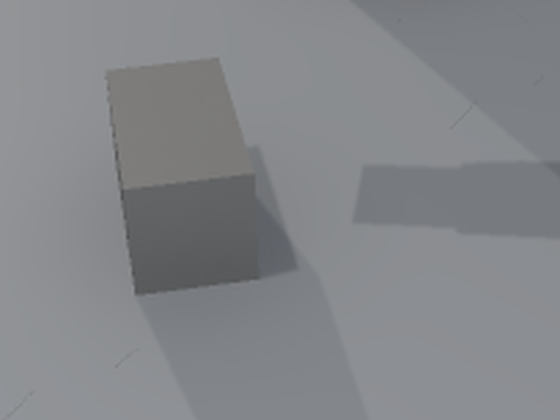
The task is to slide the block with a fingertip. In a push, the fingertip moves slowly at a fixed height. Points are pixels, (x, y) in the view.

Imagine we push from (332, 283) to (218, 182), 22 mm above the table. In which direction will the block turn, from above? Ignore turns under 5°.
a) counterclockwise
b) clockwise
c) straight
c
